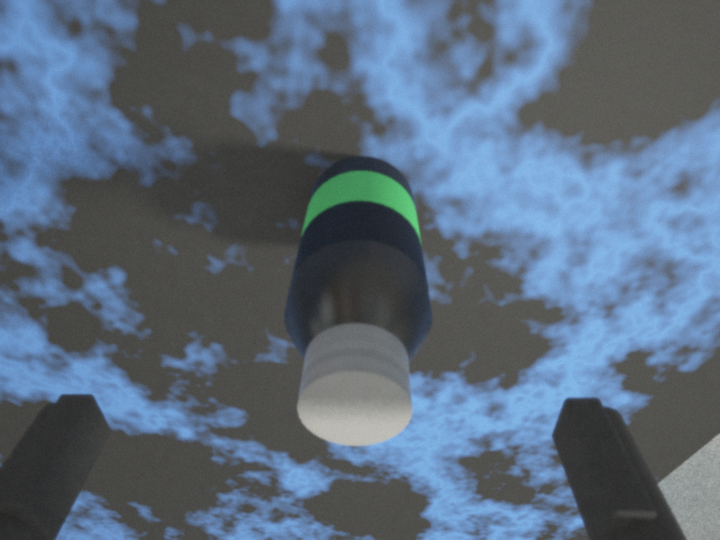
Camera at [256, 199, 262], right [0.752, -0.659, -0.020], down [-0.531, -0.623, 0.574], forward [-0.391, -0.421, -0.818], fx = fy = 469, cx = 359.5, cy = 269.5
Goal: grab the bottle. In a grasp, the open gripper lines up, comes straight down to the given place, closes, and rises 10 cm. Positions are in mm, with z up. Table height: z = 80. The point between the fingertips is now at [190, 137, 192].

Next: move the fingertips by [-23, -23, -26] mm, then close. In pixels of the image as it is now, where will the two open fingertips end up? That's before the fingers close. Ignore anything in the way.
[168, 410] and [499, 413]

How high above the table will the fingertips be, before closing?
86 mm

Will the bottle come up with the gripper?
No

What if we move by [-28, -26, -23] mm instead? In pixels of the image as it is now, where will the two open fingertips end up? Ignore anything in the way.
[160, 430] and [491, 433]

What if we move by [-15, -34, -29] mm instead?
[212, 409] and [536, 412]

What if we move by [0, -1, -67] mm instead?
[193, 258] and [495, 258]
